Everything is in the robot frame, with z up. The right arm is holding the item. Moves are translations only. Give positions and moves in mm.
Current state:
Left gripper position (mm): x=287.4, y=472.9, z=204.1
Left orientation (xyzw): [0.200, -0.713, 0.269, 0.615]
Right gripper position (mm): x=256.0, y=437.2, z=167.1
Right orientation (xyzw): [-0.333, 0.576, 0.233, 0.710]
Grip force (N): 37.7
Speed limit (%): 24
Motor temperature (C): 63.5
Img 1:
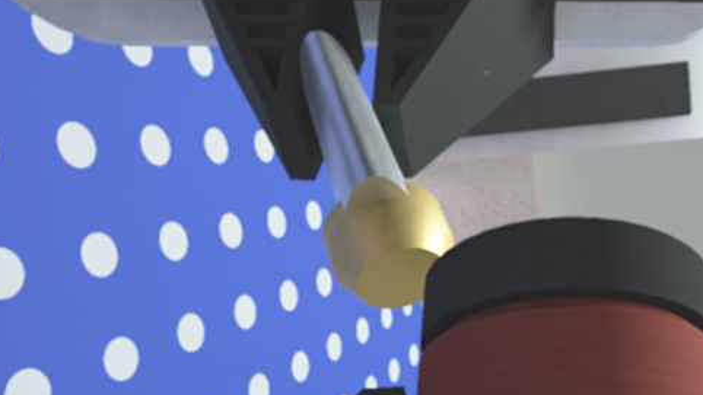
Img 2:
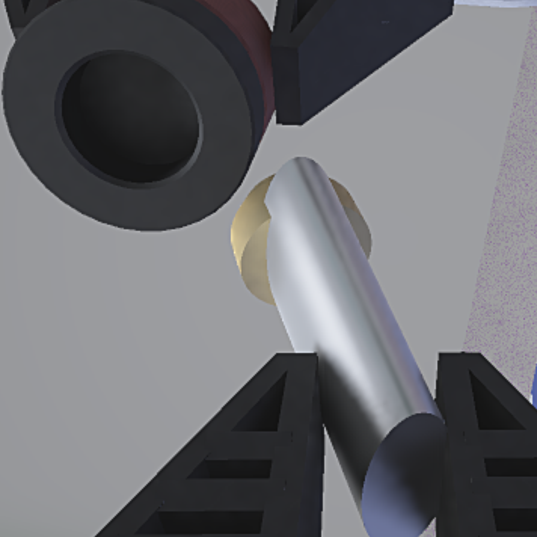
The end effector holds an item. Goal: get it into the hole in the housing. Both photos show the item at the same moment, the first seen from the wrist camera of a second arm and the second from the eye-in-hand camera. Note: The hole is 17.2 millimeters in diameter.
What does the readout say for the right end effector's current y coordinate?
437.2 mm
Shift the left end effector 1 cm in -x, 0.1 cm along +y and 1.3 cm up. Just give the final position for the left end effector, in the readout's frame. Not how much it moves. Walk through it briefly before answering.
Now at x=287.4, y=472.9, z=204.1
Move by x=-10.0, y=1.0, z=13.0
x: 287.4 - 10.0 = 277.4
y: 472.9 + 1.0 = 473.9
z: 204.1 + 13.0 = 217.1
=> x=277.4, y=473.9, z=217.1
